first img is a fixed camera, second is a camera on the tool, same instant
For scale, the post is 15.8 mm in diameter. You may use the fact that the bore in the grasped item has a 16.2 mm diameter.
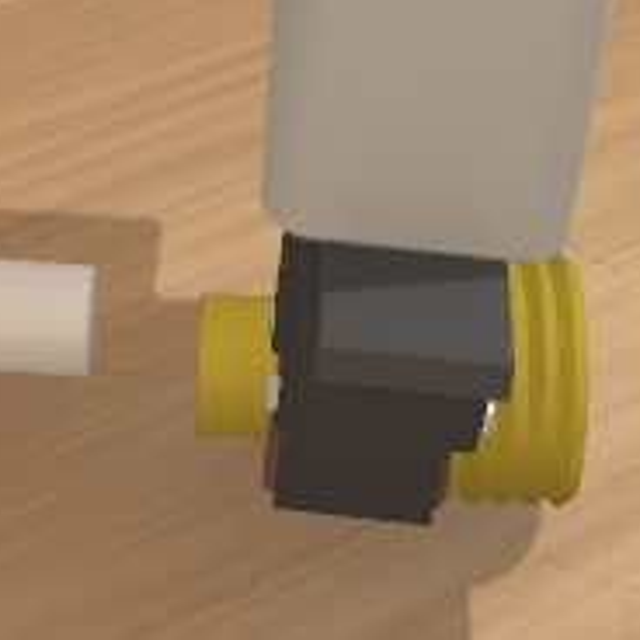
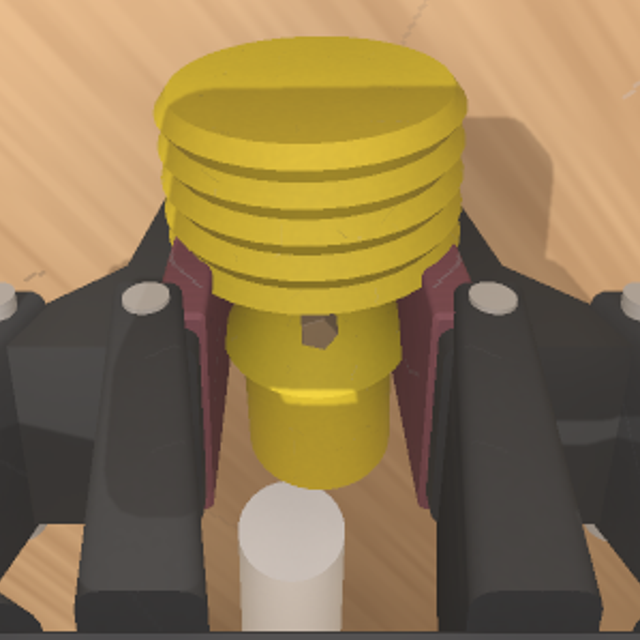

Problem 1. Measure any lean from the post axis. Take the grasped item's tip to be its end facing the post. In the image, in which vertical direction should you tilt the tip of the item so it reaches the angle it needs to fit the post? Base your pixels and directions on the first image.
Up

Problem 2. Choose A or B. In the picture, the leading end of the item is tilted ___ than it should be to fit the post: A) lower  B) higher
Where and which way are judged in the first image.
A
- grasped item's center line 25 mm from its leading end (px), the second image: (314, 285)
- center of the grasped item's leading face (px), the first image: (198, 363)
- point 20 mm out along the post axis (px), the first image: (228, 330)

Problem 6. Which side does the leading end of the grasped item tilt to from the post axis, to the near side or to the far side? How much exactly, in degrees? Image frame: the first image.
2° to the near side

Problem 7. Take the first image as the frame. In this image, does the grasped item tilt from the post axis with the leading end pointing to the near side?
yes
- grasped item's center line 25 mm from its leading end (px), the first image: (372, 370)
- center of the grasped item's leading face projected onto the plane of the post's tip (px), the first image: (87, 355)

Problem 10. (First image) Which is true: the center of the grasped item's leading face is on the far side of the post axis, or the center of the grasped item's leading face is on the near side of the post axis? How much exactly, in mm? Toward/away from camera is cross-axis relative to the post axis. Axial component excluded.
1 mm to the near side

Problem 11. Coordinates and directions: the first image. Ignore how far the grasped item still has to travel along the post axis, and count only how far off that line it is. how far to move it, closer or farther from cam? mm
farther, 1 mm

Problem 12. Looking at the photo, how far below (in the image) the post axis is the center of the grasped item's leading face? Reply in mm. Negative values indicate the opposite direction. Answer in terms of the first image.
5

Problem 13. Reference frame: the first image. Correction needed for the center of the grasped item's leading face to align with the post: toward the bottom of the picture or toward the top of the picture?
up
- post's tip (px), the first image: (90, 321)
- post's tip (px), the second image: (291, 527)
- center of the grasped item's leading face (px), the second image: (319, 429)
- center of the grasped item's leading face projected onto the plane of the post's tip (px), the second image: (317, 508)

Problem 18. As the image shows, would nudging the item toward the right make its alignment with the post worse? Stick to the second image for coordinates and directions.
Yes

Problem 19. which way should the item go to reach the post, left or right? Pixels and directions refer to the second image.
left

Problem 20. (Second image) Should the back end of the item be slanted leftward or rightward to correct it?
It should be slanted rightward.
